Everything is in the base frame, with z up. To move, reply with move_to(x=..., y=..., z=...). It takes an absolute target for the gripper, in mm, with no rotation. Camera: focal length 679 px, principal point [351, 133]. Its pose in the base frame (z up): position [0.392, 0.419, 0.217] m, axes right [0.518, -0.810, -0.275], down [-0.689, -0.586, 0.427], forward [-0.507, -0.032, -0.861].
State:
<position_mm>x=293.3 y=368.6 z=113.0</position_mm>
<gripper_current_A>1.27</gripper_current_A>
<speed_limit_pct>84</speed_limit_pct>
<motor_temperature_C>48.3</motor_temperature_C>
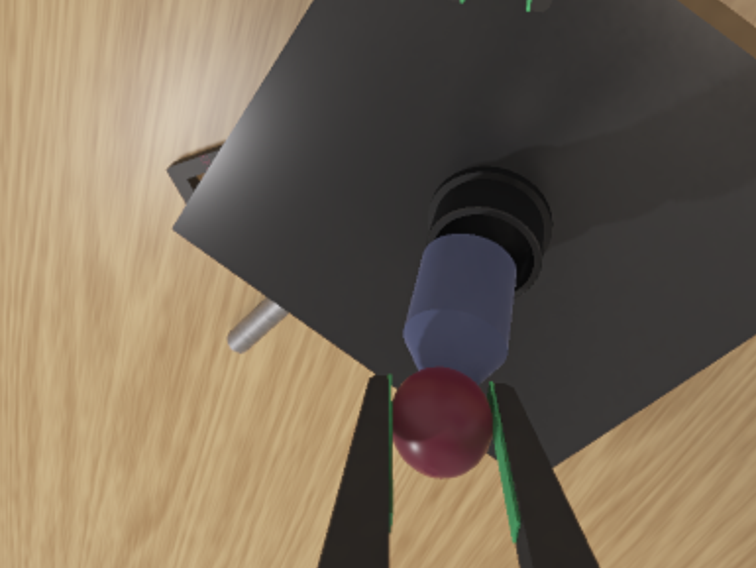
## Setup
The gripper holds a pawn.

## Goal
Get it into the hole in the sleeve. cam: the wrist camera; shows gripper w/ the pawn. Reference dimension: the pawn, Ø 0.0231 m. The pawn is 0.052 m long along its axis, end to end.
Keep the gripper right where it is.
move_to(x=293.3, y=368.6, z=113.0)

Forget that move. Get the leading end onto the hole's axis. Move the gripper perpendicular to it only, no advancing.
move_to(x=296.2, y=366.9, z=113.0)
